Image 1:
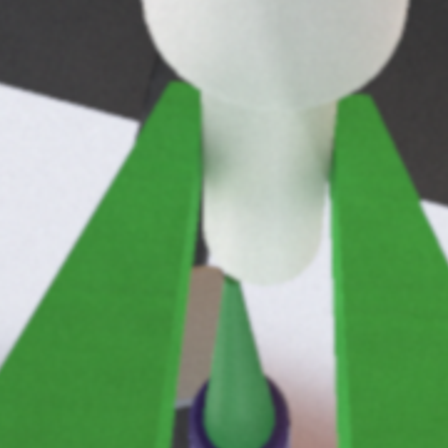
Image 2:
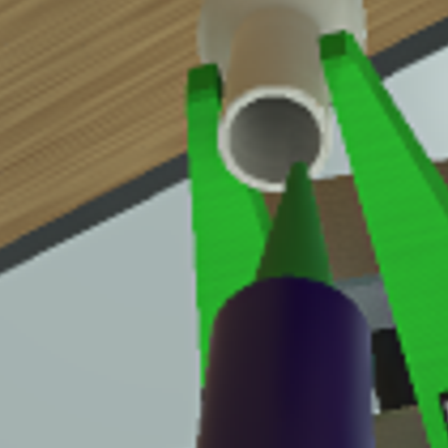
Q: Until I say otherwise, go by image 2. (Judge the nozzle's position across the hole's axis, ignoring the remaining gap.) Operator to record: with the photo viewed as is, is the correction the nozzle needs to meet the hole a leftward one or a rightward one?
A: Leftward
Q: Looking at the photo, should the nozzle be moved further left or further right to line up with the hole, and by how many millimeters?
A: Further left, 3.3 mm
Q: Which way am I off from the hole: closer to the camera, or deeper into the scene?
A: Closer to the camera.
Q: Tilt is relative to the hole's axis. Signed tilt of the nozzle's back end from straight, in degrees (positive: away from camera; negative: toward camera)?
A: +7°
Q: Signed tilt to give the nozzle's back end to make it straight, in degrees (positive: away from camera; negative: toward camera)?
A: -7°
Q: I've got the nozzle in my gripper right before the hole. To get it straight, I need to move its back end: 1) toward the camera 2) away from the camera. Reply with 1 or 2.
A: 1
